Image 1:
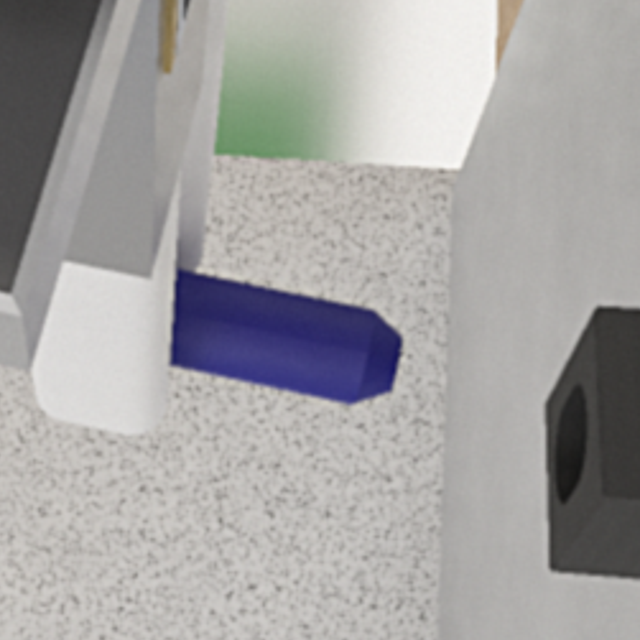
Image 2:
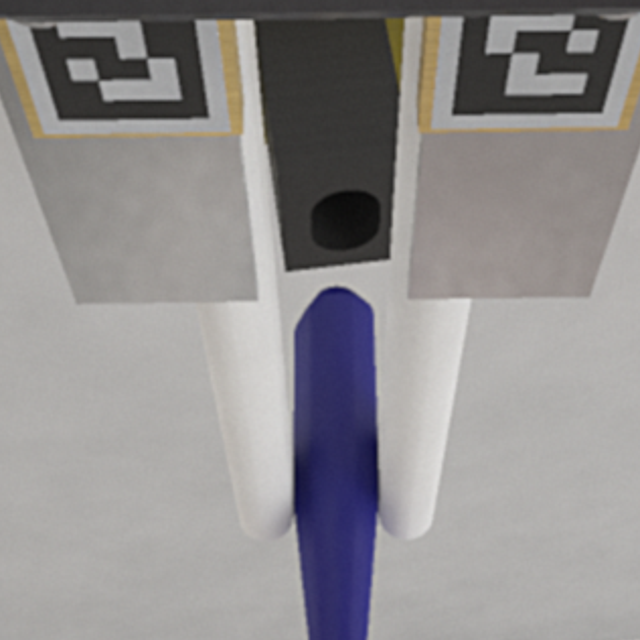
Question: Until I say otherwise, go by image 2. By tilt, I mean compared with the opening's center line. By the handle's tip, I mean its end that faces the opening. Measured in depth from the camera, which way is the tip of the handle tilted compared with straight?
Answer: Away from the camera
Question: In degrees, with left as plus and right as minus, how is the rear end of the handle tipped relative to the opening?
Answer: +6.7°
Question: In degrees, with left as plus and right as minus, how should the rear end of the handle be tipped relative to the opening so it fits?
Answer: -6.7°
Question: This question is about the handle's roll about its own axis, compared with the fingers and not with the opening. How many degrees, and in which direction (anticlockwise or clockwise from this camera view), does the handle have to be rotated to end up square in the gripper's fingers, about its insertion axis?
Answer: 21.3°, anticlockwise
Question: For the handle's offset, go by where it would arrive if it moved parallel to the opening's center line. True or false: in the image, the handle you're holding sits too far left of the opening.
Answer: True
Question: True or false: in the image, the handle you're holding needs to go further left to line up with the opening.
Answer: False
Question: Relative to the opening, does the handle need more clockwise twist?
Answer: No.
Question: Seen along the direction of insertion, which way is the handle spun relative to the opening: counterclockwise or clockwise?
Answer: It's spun clockwise.
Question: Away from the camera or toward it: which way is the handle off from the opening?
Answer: toward
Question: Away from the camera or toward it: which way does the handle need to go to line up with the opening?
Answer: away
